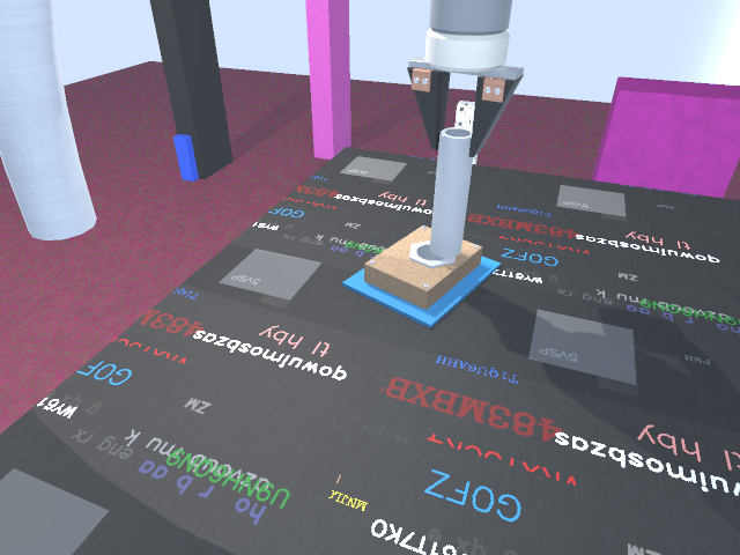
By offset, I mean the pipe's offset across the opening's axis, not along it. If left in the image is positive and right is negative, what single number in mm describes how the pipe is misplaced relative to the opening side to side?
-12.7 mm
